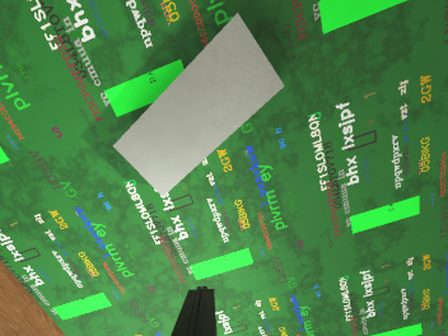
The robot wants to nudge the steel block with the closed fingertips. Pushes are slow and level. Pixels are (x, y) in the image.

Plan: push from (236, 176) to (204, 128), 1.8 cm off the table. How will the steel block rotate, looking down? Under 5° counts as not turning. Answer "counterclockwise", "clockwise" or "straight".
straight
